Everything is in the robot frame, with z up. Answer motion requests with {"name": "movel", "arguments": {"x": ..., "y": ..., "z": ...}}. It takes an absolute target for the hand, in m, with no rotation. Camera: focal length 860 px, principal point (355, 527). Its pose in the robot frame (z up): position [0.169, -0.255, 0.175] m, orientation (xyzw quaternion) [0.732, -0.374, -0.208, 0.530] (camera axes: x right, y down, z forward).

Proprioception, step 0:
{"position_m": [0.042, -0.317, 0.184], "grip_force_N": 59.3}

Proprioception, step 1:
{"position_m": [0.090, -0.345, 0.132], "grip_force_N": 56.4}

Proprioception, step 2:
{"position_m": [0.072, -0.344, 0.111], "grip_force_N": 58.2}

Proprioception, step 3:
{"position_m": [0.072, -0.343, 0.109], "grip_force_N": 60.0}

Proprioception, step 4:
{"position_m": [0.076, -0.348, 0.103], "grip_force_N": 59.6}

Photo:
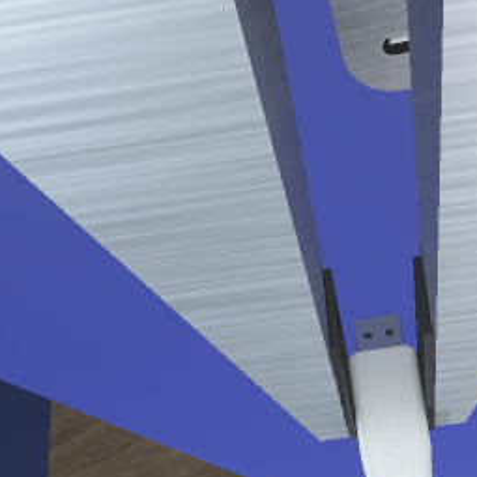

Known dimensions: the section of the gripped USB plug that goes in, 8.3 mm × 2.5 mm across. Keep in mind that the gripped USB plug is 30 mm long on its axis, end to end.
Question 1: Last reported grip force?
59.6 N
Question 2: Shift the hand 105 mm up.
{"name": "movel", "arguments": {"x": 0.076, "y": -0.348, "z": 0.208}}
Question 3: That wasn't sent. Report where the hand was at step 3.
[0.072, -0.343, 0.109]
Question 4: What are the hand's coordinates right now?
[0.076, -0.348, 0.103]
